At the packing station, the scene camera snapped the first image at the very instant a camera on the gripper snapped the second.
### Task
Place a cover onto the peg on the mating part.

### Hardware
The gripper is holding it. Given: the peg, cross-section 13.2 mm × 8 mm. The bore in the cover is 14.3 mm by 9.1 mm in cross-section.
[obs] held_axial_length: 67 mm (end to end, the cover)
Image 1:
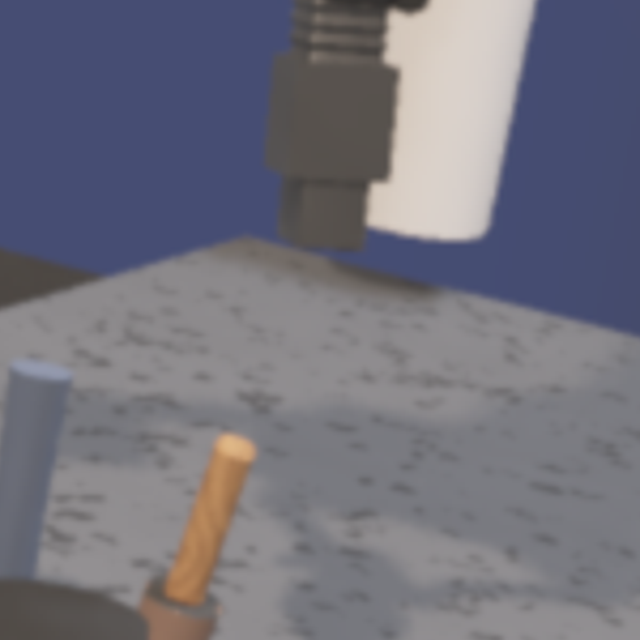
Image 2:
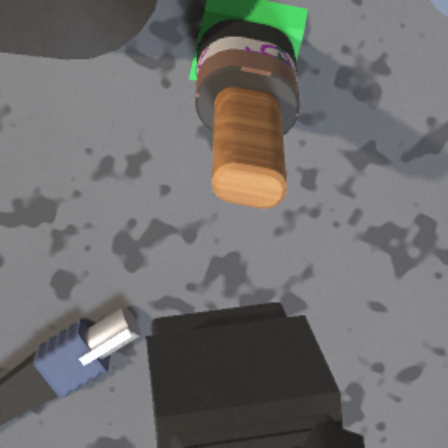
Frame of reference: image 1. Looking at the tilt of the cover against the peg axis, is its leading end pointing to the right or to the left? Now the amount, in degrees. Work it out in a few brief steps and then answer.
Leading end at (319, 244)
30 mm back along its center line: (333, 88)
If it were straight, that would be at (370, 97)
The difference has a component of 38.1 px to the left
At about 5.29 px/mm, that's 38.1 / 5.29 = 7.2 mm
Its tail end leans asin(7.2 / 30) = 14° that way, so its leading end points to the right
So: right, 14°
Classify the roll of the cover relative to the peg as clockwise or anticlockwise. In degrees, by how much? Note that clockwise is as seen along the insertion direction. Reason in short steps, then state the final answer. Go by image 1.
Across its leading end, its midline runs from (285, 242) to (353, 246)
Matched to the peg, that would run from (284, 240) to (354, 247)
So it's rolled about 17° anticlockwise
So: anticlockwise, 17°
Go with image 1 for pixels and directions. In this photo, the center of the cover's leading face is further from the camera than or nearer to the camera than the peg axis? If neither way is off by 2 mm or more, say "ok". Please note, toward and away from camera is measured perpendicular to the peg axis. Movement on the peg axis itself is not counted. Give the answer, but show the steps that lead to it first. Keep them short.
Image 1: leading end at (319, 244), peg at (236, 444)
Image 2: leading end at (220, 353), peg at (249, 188)
Let g be the gap along the axis, d the offset away from image 1's camera, and s the offset to the right in image 1
s ≈ 2.4 mm
In image 1 it looks 41.6 mm out along the axis: 0.97 g + 0.25 d = 41.6
In image 2 it looks -4.6 mm across the axis (right is positive): 0.97 d - 0.23 s = -4.6
Solving: g = 44.0 mm, d = -4.2 mm
So: nearer
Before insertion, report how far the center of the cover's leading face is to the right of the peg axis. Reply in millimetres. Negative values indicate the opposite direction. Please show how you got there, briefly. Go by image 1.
Leading end at (319, 244), peg at (236, 444)
Gap along the axis ≈ 44.0 mm
Pushed straight on, it lands at (246, 453)
Its miss has a component of 12.3 px to the right
Scale that way ≈ 5.16 px/mm
Offset = 12.3 / 5.16 = 2.4 mm
So: 2.4
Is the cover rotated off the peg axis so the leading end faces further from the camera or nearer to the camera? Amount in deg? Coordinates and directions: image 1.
nearer, 4°
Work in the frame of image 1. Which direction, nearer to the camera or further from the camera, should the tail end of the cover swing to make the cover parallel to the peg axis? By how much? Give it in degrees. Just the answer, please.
nearer, 4°
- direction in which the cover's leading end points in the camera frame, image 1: [-0.07, 0.99, 0.11]
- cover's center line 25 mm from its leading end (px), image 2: (244, 441)
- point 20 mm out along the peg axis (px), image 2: (251, 251)
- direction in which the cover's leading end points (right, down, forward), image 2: [-0.14, -0.17, 0.98]
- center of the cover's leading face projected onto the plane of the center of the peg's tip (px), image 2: (223, 195)
